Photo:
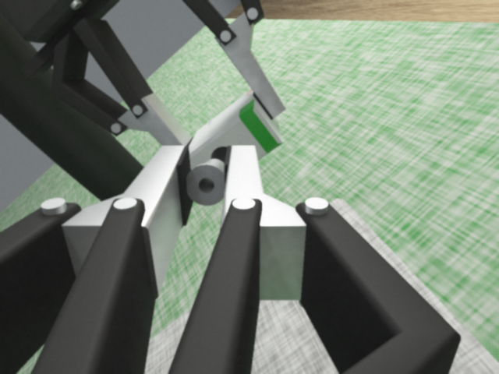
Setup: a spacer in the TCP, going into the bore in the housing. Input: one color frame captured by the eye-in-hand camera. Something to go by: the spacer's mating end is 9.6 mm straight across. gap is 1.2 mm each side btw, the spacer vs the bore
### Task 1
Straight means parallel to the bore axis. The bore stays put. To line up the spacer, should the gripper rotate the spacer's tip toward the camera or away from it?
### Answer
Rotate the tip 9.0° toward the camera.
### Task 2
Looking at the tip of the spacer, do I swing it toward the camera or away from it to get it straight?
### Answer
Toward
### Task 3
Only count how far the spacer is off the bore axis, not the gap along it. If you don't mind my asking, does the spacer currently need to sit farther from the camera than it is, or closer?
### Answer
farther
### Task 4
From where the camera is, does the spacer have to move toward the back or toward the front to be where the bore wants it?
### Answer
back
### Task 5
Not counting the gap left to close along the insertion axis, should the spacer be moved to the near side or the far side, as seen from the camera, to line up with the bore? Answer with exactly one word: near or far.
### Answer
far
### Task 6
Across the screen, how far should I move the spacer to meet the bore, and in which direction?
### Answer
2.4 mm to the right
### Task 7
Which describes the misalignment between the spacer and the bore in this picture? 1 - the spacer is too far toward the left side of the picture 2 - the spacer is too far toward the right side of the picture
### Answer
1
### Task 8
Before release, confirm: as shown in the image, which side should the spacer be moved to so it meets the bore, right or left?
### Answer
Right
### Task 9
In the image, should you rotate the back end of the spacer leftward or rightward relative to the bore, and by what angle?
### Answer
Rightward, 3.3°
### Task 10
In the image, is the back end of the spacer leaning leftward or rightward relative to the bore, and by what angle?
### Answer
Leftward, 3.3°
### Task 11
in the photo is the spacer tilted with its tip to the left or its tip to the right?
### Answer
right
